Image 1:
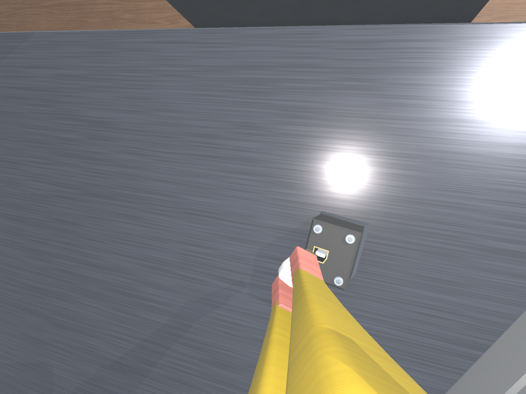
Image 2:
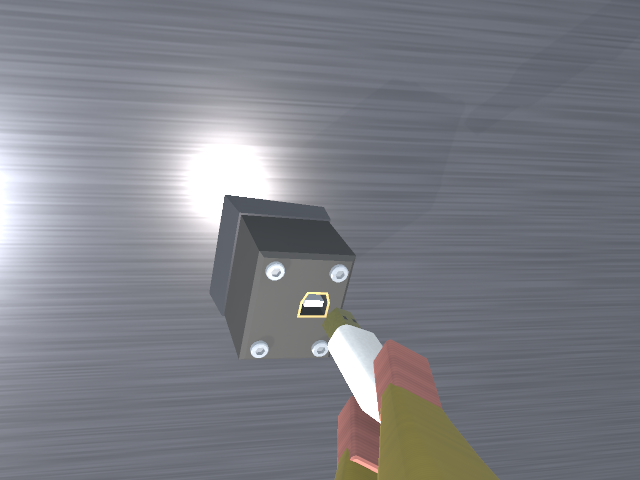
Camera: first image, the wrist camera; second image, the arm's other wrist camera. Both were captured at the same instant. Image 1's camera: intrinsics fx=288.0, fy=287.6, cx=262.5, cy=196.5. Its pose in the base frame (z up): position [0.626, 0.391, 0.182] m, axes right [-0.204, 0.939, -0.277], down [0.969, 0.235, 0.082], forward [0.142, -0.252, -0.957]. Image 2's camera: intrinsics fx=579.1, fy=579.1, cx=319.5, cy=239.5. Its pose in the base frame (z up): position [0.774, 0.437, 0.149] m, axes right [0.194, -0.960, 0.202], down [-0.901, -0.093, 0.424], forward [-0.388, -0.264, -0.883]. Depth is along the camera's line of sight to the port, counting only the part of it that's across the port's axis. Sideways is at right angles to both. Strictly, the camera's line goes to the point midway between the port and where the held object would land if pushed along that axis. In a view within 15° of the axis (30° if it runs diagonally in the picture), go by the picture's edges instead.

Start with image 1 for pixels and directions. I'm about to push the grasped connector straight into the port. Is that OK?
No. Twist the grasped connector 18° anticlockwise, as seen from its tail end. Shift the grasped connector 4.8 mm to the right and 0.9 mm toward the bottom of the picture. Then slide it straight in.
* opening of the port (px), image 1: (319, 255)
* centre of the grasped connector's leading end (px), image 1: (309, 256)
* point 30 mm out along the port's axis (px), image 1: (308, 267)
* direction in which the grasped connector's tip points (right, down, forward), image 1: [0.39, -0.05, 0.92]
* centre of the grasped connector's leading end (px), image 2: (337, 318)
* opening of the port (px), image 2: (314, 304)
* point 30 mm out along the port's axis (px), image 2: (347, 361)
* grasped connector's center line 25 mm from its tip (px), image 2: (368, 368)
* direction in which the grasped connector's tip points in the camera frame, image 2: [-0.31, -0.43, 0.84]
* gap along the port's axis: 8.6 mm
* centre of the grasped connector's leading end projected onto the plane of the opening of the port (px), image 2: (328, 304)
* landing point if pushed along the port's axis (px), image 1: (312, 253)
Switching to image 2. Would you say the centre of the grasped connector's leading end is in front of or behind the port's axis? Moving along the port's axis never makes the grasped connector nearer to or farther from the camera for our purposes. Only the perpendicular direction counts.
behind
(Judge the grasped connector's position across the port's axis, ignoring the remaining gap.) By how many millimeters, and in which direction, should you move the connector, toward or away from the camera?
2.8 mm toward the camera
